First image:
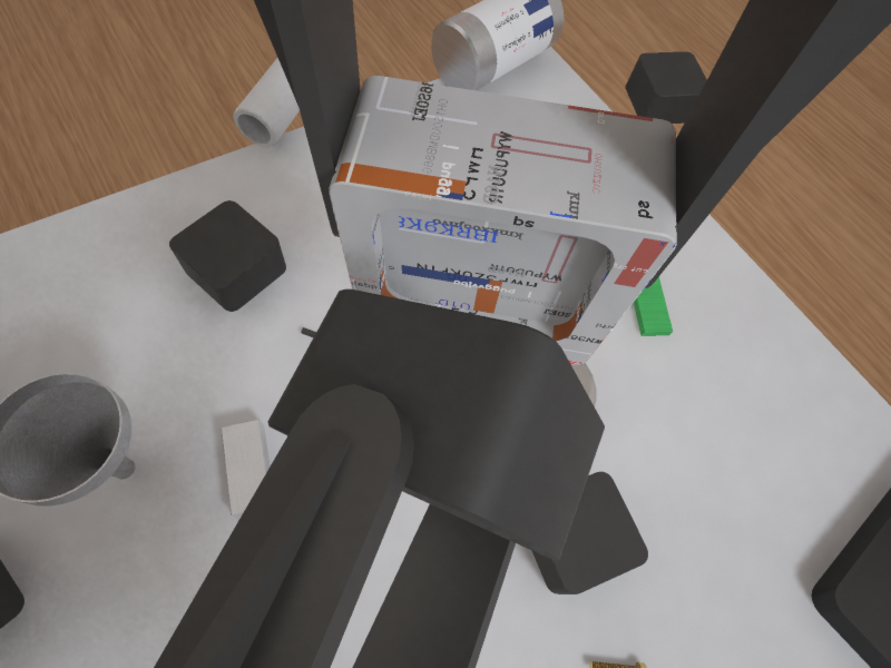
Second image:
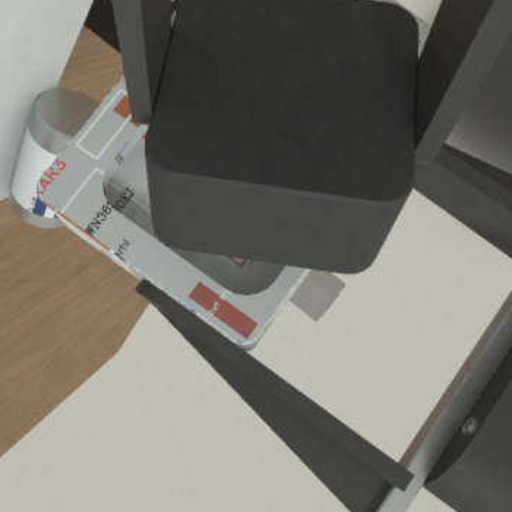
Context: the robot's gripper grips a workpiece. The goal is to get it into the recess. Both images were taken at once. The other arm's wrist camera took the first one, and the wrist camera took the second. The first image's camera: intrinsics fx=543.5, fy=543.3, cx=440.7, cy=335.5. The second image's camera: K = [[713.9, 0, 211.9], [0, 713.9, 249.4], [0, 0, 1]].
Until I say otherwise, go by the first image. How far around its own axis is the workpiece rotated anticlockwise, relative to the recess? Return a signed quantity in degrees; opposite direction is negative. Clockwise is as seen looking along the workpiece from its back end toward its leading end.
28
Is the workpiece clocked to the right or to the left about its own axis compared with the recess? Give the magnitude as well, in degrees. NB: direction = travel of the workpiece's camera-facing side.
28 deg left
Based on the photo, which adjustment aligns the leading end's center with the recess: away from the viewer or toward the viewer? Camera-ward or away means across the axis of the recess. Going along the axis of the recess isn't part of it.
away
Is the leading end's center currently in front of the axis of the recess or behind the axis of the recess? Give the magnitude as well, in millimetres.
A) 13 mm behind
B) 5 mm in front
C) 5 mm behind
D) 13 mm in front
D
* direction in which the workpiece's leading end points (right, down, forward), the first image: [0.40, -0.87, 0.29]
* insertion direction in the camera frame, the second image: [0.04, 0.21, 0.98]
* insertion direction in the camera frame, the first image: [0.17, -0.90, 0.40]
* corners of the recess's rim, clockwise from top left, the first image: (367, 201), (627, 244), (563, 346), (383, 315)
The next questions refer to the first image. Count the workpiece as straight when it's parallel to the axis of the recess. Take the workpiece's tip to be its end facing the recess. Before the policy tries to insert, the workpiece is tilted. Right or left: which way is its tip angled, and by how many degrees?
Right, 14 degrees
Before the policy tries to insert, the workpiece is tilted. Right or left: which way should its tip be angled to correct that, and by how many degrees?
Left, 14 degrees
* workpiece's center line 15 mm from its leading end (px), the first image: (447, 428)
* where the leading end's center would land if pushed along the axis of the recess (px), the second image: (268, 198)
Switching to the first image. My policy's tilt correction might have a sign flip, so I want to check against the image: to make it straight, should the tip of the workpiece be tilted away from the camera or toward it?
The tip should be tilted away from the camera.
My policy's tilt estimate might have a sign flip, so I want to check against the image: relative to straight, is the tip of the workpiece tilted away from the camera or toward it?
The tip is tilted toward the camera.
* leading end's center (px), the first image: (476, 361)
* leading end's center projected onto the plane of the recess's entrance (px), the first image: (492, 259)
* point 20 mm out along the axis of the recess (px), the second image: (229, 140)
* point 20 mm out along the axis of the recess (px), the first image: (470, 361)
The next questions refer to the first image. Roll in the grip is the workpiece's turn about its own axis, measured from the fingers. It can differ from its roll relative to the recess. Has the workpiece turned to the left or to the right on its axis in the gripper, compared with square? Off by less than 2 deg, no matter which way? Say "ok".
ok
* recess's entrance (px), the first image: (482, 286)
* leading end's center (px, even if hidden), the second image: (273, 167)
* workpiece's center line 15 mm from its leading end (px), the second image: (280, 126)
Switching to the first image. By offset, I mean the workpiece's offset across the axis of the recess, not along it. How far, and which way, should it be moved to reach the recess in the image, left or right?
1 mm left
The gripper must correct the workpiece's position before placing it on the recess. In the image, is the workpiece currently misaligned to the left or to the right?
To the right
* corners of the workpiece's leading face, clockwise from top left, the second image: (187, 72), (382, 99), (372, 277), (150, 243)
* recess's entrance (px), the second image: (230, 168)
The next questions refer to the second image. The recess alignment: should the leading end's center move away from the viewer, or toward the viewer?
away
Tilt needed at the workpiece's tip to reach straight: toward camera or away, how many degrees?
Away, 15°
